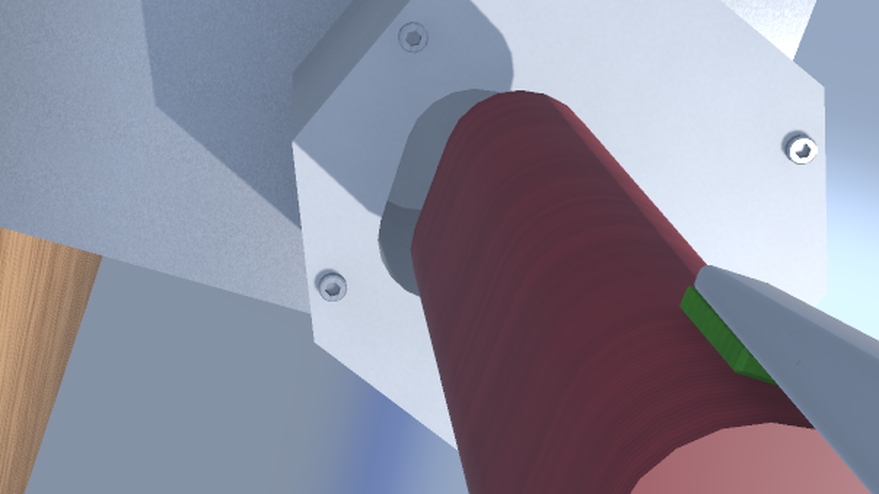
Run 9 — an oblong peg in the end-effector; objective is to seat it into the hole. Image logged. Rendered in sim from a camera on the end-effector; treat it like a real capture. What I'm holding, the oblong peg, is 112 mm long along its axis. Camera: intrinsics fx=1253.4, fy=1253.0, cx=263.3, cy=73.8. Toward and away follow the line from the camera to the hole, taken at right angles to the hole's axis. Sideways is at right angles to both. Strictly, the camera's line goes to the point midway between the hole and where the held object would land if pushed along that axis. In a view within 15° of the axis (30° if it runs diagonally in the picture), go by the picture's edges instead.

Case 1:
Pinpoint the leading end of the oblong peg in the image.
(501, 206)

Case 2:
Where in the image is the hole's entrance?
(461, 197)

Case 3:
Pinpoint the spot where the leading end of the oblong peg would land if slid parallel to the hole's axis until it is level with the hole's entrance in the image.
(485, 174)

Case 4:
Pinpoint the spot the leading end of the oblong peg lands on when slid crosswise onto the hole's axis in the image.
(474, 231)

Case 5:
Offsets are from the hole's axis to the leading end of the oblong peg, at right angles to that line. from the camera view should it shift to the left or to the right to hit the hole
to the left

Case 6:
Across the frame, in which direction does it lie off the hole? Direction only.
right

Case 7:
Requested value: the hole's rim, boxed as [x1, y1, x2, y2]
[377, 89, 545, 301]

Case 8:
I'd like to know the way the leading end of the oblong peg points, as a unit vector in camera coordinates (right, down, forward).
[0.02, -0.22, 0.97]

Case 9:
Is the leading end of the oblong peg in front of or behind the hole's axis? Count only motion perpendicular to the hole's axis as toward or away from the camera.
In front

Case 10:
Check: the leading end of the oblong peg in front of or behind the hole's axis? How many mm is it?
2.2 mm in front

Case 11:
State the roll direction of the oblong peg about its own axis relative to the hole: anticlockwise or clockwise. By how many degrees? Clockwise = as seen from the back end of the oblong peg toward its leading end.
2° clockwise
